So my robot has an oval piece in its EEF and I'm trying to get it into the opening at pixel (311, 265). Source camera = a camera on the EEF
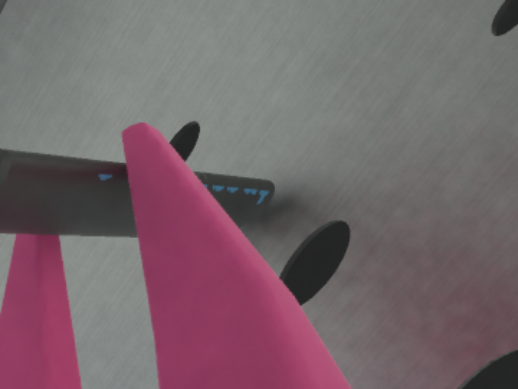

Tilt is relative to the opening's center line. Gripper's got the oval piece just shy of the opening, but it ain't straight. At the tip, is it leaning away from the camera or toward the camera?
Away

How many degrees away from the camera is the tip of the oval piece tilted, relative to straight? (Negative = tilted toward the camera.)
1.7°

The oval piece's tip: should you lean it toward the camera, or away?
toward

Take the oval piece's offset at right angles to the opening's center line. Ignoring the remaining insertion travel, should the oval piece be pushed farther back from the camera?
No.

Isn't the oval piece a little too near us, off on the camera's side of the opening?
No

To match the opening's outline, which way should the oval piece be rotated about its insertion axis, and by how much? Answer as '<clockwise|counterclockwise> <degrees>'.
counterclockwise 22.6

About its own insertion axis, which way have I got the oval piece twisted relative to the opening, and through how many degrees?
Clockwise, through 22.6 degrees.

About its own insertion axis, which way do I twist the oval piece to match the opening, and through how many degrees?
Counterclockwise, through 22.6 degrees.

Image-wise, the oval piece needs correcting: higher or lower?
Lower

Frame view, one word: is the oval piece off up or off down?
up

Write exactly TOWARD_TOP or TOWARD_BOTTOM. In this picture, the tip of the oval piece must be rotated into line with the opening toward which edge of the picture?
TOWARD_BOTTOM

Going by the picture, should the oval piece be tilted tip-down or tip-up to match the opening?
tip-down

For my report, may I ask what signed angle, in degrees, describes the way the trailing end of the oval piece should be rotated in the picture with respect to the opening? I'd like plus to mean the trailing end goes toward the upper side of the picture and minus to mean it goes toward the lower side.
+2.1°
